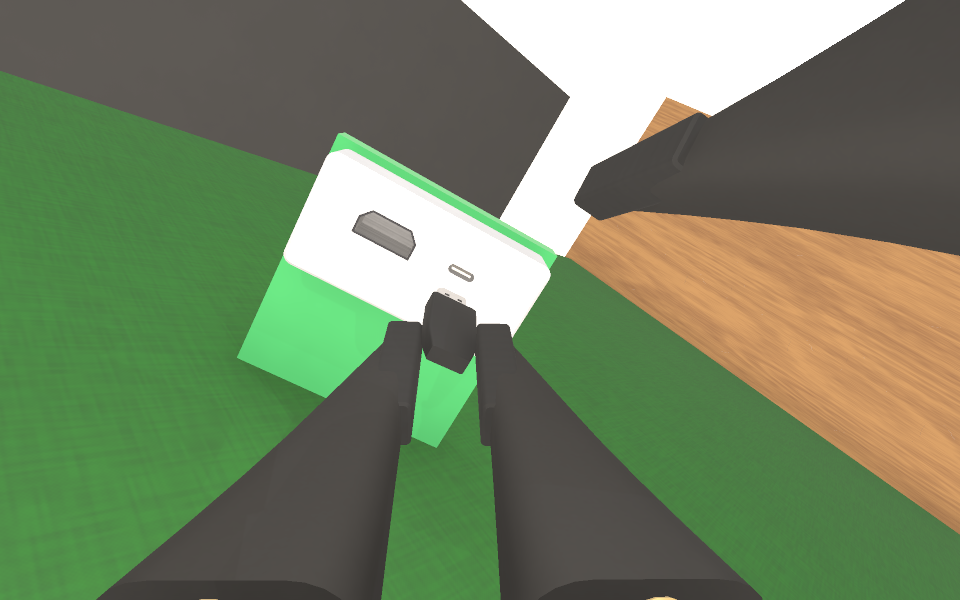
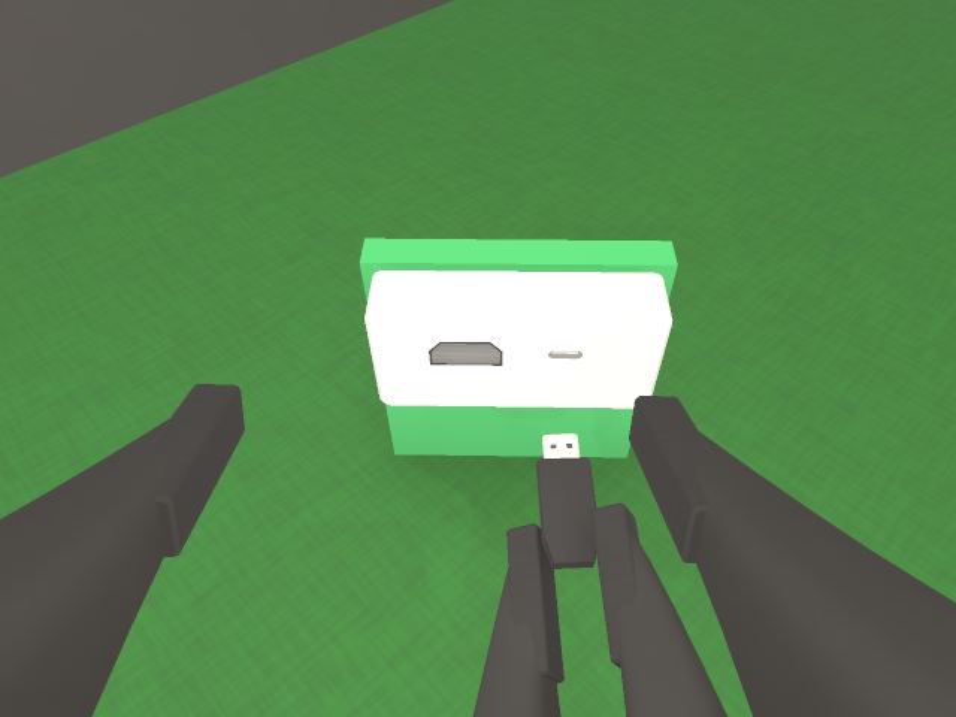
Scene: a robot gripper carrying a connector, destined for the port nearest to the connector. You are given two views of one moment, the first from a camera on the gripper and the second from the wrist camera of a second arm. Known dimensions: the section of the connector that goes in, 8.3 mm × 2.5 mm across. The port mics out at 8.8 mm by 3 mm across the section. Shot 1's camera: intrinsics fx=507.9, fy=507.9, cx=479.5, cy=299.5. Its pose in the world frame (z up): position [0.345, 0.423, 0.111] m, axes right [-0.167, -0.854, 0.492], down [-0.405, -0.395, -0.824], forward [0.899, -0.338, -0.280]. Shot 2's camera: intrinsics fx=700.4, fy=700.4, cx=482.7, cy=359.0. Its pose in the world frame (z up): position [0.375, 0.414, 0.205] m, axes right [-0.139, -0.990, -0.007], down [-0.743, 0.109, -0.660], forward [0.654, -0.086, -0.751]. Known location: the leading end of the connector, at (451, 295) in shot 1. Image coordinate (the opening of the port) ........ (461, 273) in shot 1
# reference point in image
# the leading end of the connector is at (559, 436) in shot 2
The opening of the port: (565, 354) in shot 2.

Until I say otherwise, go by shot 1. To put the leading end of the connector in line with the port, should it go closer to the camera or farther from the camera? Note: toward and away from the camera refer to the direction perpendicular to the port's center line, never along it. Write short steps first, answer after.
Shot 1: tip at (451, 295), port at (461, 273)
Shot 2: tip at (559, 436), port at (565, 354)
Let g be the gap along the axis, d the offset away from shot 1's camera, and s the offset to the right in shot 1
s ≈ -2.4 mm
In shot 1 it looks 6.0 mm out along the axis: 0.29 g + 0.96 d + 0.03 s = 6.0
In shot 2 it looks 18.7 mm out along the axis: 0.75 g + 0.63 d - 0.21 s = 18.7
Solving: g = 25.4 mm, d = -1.3 mm
So: Farther
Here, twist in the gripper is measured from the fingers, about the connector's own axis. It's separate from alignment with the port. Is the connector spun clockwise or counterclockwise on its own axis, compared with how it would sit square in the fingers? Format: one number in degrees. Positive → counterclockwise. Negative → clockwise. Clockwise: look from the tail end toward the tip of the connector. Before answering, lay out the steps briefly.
Across its tip, its midline runs from (437, 289) to (465, 302)
Square in the fingers, that would run from (435, 295) to (467, 296)
So it's rolled about 26° clockwise
So: -26
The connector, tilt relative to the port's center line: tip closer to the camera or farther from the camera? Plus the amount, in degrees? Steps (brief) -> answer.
If it were straight, the connector would be seen about 19° from end-on
It's seen about 26° from end-on
Its tail end leans 26 - 19 = 7° farther from the camera, so its tip points closer to the camera
So: Closer, 7 degrees
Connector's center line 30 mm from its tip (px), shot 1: (447, 358)
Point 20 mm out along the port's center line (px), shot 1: (460, 294)
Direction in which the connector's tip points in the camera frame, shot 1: [-0.02, -0.44, 0.90]
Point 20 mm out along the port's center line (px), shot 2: (570, 417)
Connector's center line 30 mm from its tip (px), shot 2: (573, 562)
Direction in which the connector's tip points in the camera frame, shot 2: [-0.03, -0.81, 0.58]
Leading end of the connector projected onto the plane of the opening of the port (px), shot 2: (554, 354)
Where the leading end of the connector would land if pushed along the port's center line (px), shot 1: (453, 268)
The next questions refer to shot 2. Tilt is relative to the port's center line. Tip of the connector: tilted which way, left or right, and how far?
2° to the left
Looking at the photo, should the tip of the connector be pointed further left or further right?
It should be pointed further right.
